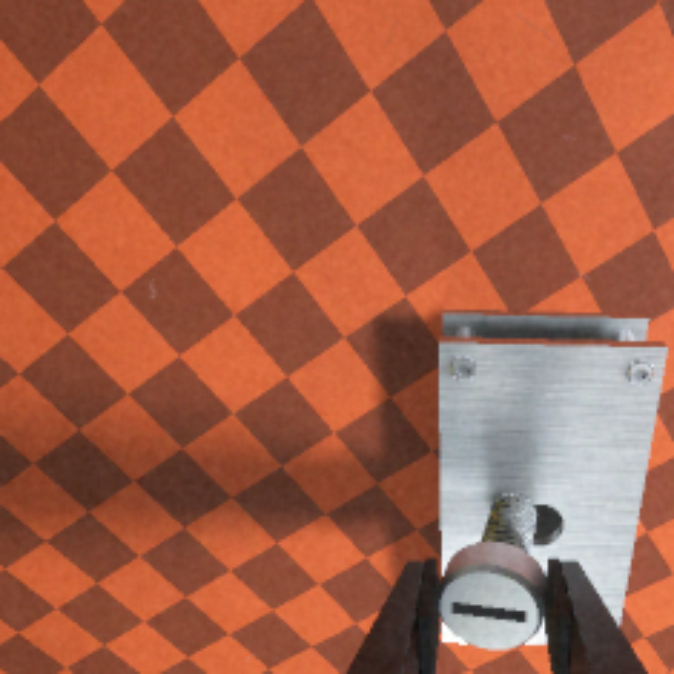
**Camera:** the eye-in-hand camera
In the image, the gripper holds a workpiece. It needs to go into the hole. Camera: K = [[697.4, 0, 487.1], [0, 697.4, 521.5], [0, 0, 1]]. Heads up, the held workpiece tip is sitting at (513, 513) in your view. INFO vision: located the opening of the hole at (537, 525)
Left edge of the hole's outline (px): (512, 528)
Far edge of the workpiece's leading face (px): (515, 532)
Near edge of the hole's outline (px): (535, 504)
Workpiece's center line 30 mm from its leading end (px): (495, 586)
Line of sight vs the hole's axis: 34.2°
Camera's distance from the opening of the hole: 17.9 cm
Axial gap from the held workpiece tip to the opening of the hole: 1.1 mm
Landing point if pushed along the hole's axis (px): (513, 510)
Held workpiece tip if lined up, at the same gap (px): (538, 528)
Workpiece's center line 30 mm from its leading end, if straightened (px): (519, 589)
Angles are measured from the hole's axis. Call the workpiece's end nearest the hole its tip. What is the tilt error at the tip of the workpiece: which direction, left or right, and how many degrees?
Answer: Right, 9.9°
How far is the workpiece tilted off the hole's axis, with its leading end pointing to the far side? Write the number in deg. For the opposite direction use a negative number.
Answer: 1.6
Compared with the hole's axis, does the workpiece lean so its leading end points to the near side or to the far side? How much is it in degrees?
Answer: Far side, 1.6°
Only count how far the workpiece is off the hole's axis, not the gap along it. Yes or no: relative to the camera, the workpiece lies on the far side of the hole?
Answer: No
